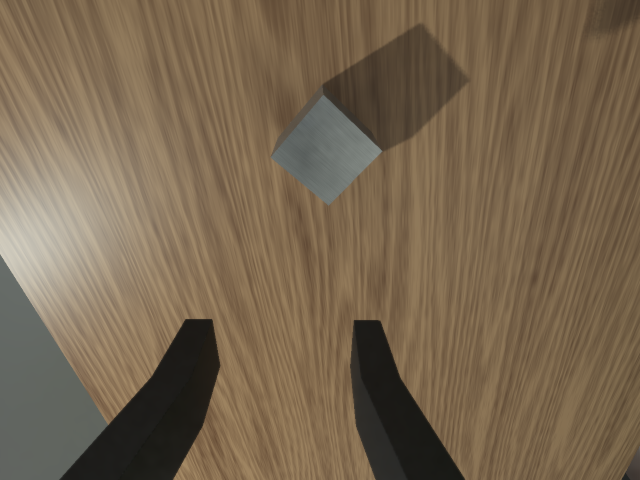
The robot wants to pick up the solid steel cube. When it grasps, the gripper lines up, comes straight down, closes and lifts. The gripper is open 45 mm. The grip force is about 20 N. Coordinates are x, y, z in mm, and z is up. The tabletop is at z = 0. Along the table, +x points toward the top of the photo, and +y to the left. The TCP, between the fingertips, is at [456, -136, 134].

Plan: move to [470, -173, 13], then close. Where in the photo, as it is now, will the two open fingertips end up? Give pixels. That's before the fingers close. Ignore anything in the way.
[322, 178] and [396, 178]

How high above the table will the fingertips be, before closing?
13 mm

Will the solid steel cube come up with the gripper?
No.
